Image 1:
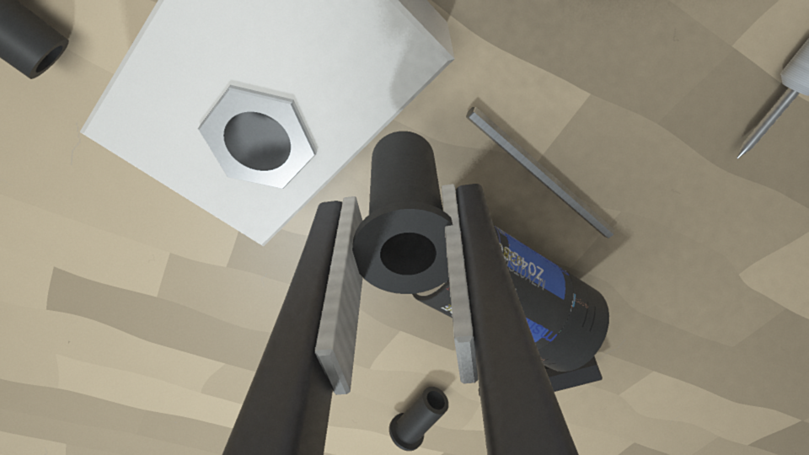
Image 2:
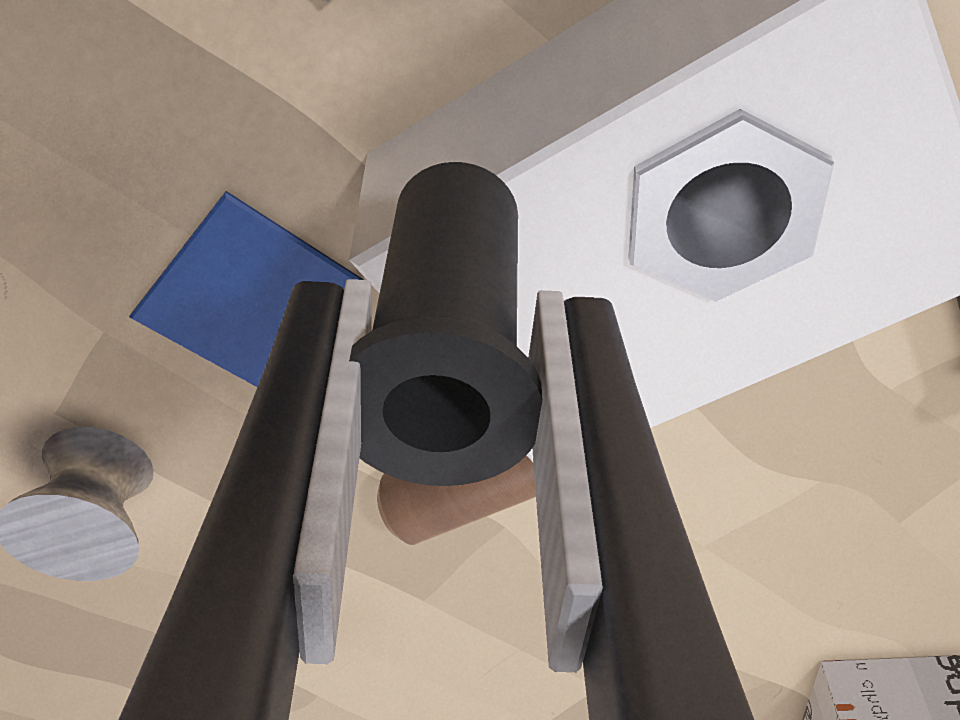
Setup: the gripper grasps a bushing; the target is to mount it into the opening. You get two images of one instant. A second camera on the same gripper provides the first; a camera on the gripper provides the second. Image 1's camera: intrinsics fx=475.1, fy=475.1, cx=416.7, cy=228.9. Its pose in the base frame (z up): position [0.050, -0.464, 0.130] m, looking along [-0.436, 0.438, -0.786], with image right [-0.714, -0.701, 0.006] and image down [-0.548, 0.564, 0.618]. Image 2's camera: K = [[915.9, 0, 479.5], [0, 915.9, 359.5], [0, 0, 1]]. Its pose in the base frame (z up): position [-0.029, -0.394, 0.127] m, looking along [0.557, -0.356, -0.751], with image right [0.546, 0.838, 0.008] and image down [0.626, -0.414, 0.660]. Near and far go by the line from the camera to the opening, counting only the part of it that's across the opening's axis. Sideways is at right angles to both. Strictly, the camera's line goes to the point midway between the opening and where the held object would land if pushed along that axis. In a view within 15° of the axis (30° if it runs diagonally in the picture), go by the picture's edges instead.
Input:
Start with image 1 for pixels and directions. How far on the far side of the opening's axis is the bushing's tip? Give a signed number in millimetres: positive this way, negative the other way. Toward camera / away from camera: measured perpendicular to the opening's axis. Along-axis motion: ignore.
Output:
-12.7

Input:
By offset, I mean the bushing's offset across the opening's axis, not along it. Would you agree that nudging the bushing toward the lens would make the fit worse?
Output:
Yes

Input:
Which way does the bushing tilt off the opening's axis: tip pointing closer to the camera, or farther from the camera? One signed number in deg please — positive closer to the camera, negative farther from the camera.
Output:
-1.3

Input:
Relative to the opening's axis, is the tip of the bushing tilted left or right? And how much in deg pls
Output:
Left, 2.2°

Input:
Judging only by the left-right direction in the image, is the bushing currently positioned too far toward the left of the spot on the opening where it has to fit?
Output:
No
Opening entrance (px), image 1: [257, 142]
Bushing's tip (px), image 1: [403, 159]
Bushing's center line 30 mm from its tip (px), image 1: [408, 249]
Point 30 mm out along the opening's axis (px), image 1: [214, 221]
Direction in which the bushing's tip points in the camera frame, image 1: [-0.05, -0.61, 0.79]
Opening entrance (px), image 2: [728, 217]
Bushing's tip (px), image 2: [457, 216]
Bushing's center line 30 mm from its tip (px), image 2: [437, 405]
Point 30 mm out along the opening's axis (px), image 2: [793, 383]
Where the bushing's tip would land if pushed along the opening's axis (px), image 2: [458, 172]
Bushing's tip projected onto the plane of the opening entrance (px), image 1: [403, 138]

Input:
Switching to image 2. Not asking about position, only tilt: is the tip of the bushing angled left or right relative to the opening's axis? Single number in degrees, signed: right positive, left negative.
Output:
+2.5
